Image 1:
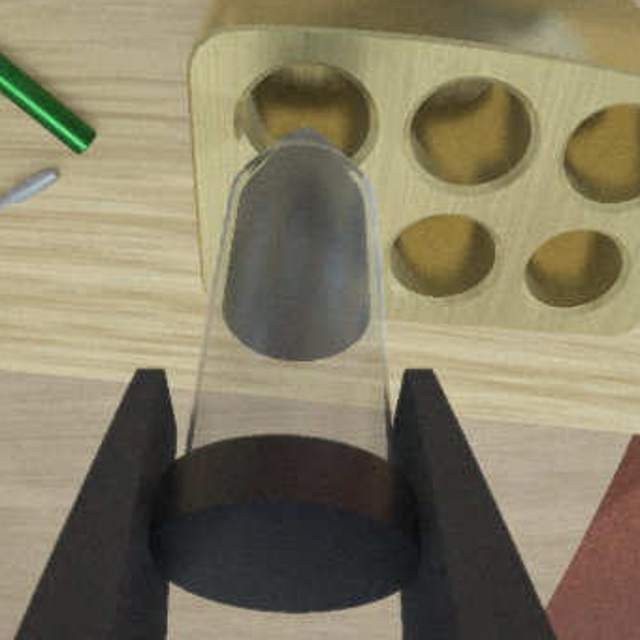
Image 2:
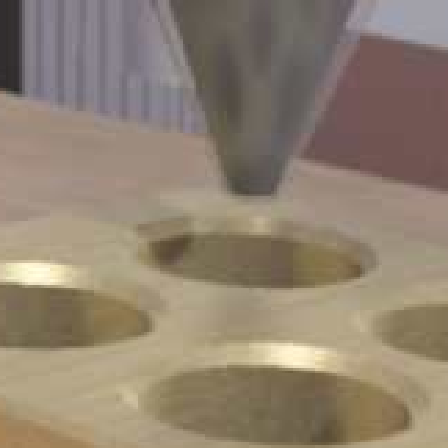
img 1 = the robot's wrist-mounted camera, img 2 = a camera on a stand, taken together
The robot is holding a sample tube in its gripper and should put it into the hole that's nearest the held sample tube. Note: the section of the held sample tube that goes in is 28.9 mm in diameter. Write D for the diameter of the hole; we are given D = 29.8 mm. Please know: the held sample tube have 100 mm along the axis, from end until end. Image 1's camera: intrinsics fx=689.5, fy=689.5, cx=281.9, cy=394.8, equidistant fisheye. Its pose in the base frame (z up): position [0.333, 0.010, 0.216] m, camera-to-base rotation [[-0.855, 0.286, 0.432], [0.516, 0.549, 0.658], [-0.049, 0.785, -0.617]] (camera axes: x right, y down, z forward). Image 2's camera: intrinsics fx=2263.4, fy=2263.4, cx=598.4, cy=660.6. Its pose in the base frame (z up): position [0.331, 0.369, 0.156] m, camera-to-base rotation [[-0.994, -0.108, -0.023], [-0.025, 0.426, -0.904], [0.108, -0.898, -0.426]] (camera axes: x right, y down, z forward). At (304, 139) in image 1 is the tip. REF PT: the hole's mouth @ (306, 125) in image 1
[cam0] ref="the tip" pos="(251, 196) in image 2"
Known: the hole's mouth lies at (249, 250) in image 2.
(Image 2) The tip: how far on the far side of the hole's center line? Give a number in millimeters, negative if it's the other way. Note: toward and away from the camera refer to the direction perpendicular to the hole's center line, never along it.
0.3
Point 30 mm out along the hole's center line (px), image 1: (302, 199)
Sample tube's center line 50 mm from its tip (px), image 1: (297, 291)
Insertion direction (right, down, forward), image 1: [0.05, -0.79, 0.62]
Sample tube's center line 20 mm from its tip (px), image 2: (258, 40)
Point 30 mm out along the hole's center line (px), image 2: (259, 16)
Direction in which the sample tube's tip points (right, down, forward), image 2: [-0.11, 0.90, 0.43]
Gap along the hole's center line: 7.0 mm
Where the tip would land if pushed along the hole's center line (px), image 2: (249, 249)
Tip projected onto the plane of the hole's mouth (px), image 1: (305, 124)
